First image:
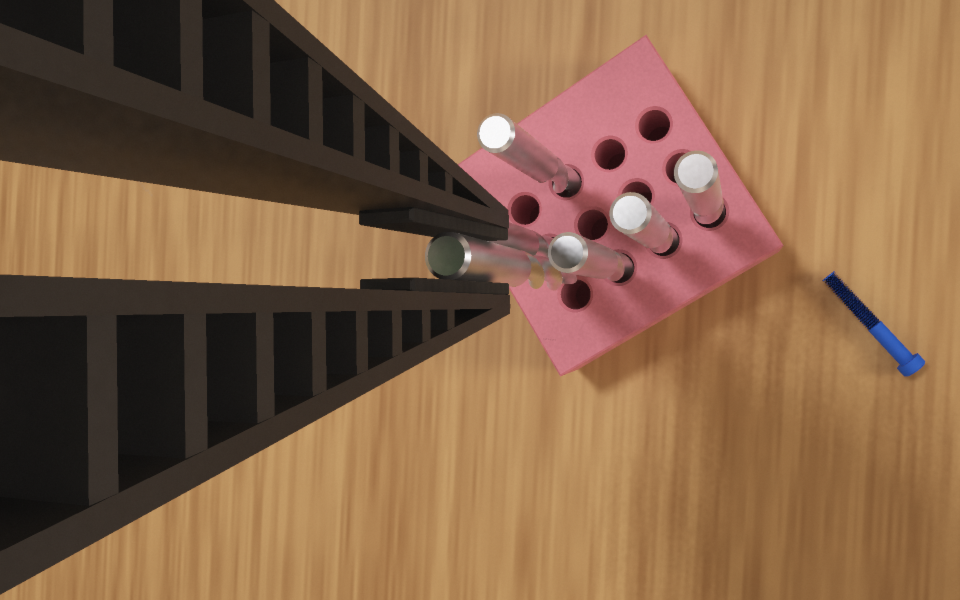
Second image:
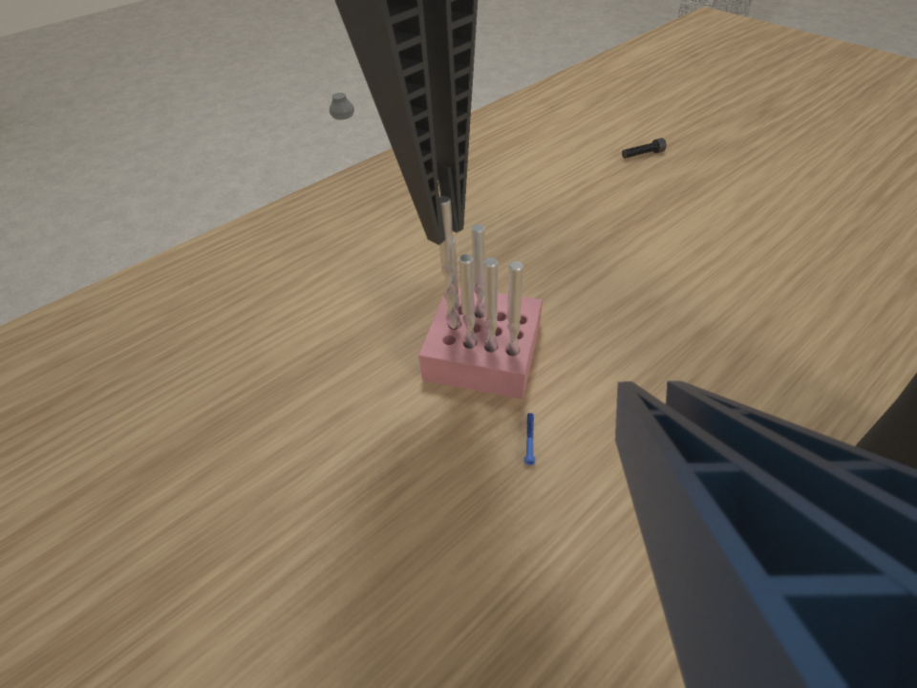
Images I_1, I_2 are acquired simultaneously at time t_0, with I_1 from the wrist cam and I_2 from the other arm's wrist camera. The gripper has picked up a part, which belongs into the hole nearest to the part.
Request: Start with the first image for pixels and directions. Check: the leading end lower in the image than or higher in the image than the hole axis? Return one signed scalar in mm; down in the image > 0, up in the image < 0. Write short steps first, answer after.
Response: Leading end at (563, 276), hole at (575, 294)
Gap along the axis ≈ 8.5 mm
Pushed straight in, it lands at (569, 277)
Its miss has a component of 16.4 px up in the image
Scale that way ≈ 3.92 px/mm
Offset = 16.4 / 3.92 = 4.2 mm
Answer: -4.2

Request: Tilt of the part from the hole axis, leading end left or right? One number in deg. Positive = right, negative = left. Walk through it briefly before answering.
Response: Leading end at (563, 276)
50 mm back along its center line: (510, 267)
If it were straight, that would be at (508, 268)
The difference has a component of 1.4 px right
At about 5.12 px/mm, that's 1.4 / 5.12 = 0.3 mm
Its back end leans asin(0.3 / 50) = 0° that way
Answer: 0
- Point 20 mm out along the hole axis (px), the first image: (558, 293)
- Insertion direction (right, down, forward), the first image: [0.30, 0.01, 0.95]
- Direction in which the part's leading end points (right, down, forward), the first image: [0.29, 0.01, 0.96]
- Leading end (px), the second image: (451, 324)
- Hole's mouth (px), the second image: (449, 339)
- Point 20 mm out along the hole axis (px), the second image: (446, 315)
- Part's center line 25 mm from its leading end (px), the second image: (449, 293)
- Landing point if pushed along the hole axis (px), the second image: (452, 334)

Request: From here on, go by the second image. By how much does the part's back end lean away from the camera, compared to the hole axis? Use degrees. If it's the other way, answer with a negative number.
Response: 0
